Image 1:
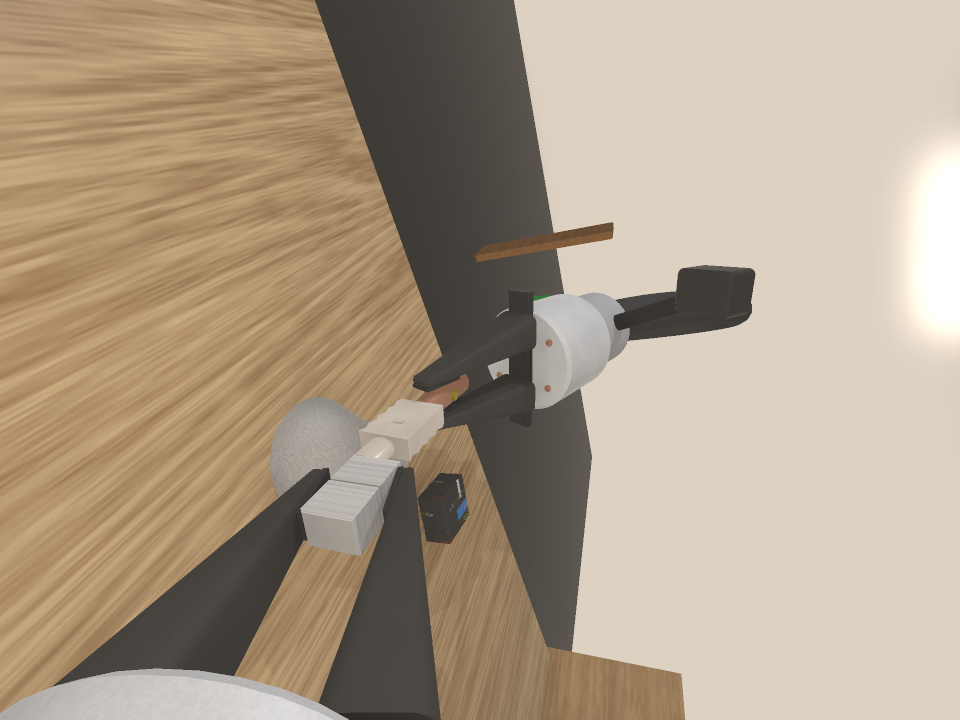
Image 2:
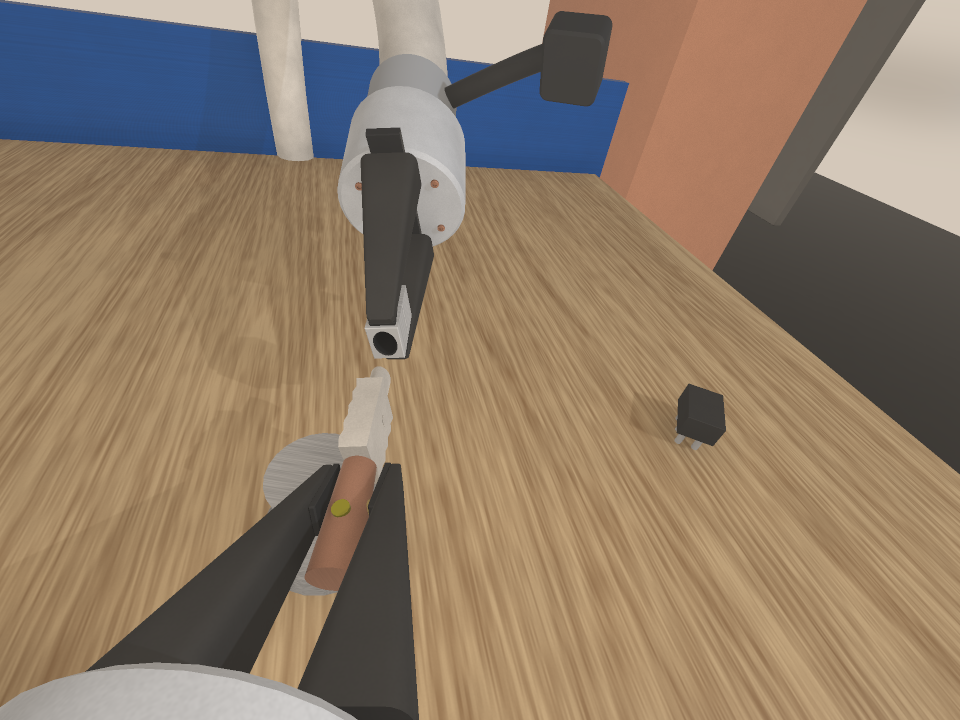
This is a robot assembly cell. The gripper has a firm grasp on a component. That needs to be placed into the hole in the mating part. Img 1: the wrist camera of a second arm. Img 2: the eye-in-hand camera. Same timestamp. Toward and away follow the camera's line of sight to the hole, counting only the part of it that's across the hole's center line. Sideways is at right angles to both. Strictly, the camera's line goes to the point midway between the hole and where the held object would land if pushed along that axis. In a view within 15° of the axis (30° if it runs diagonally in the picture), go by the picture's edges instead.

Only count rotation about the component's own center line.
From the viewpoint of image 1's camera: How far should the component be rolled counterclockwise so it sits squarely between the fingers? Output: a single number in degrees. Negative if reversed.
0
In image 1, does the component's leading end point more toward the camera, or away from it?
toward
